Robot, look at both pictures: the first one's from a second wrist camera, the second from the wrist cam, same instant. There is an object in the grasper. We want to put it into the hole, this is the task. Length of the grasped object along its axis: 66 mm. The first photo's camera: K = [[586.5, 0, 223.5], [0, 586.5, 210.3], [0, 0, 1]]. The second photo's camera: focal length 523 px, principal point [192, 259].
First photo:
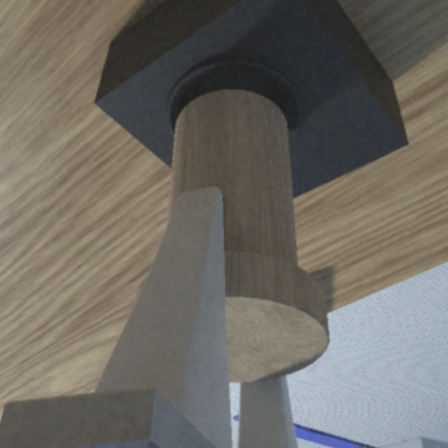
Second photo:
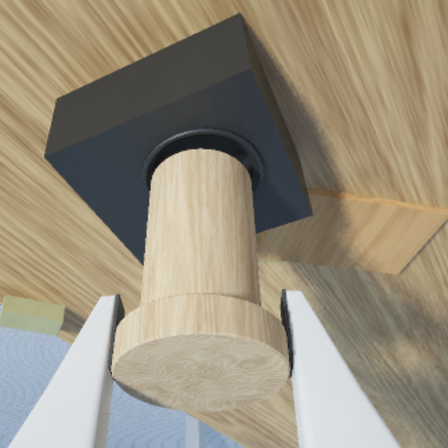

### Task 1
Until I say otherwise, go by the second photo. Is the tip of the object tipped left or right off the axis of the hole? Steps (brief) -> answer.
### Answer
Tip at [201, 183]
50 mm back along its center line: [200, 319]
If it were straight, that would be at [209, 319]
The difference has a component of 8.9 px left
At about 3.9 px/mm, that's 8.9 / 3.9 = 2.3 mm
Its rear end leans asin(2.3 / 50) = 3° that way, so its tip points right
Answer: Right
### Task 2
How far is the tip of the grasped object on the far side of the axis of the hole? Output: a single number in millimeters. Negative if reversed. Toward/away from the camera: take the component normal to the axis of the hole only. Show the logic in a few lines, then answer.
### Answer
The second photo: tip at [201, 183], hole at [203, 179]
The first photo: tip at [231, 127], hole at [234, 119]
Let g be the gap along the axis, d the offset away from the second photo's camera, and s the offset to the right in the second photo
s ≈ -0.7 mm
In the second photo it looks 1.2 mm out along the axis: 0.68 g + 0.73 d = 1.2
In the first photo it looks -0.7 mm across the axis (right is positive): 0.96 d - 0.29 s = -0.7
Solving: g = 2.8 mm, d = -0.9 mm
Answer: -0.9
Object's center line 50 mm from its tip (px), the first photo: [230, 279]
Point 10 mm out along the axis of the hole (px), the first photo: [233, 143]
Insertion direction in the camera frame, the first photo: [0.03, -0.76, 0.65]
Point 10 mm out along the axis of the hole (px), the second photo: [204, 202]
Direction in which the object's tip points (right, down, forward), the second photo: [0.01, -0.79, 0.62]
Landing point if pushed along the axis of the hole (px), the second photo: [200, 177]
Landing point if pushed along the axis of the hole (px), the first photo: [231, 121]
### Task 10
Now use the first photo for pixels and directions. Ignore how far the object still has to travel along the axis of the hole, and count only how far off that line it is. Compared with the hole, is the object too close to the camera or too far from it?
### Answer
Too far
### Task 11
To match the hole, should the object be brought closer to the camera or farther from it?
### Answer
Closer
